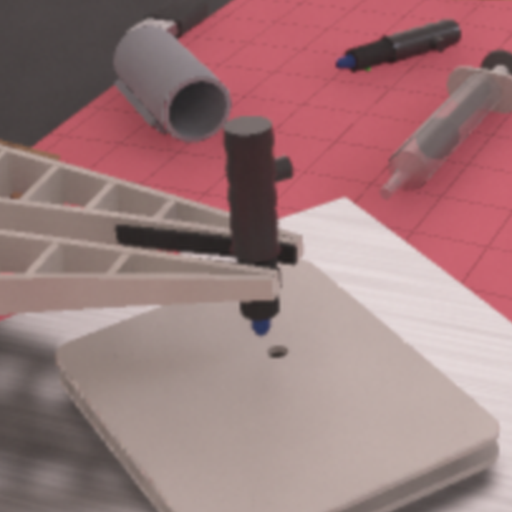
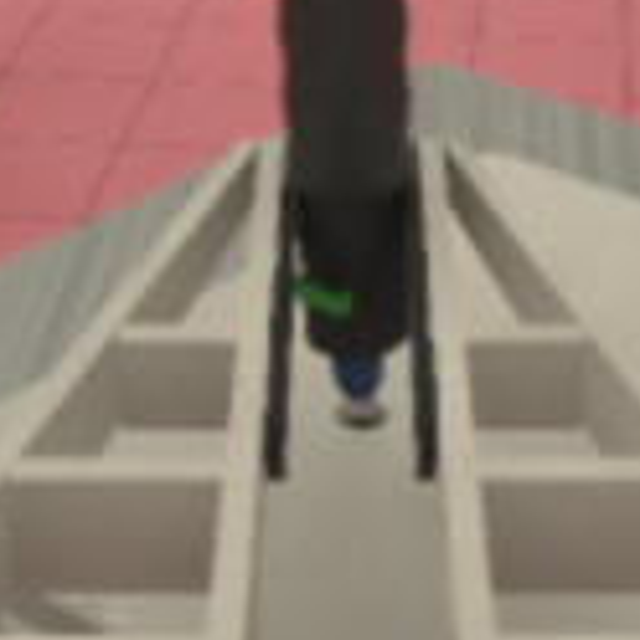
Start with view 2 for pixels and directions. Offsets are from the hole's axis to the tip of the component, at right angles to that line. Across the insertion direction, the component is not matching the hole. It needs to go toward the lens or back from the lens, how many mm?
Back from the lens, 3 mm.
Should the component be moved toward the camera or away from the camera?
away from the camera
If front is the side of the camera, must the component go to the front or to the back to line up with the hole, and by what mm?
To the back, 3 mm.
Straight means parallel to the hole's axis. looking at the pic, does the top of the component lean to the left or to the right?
left
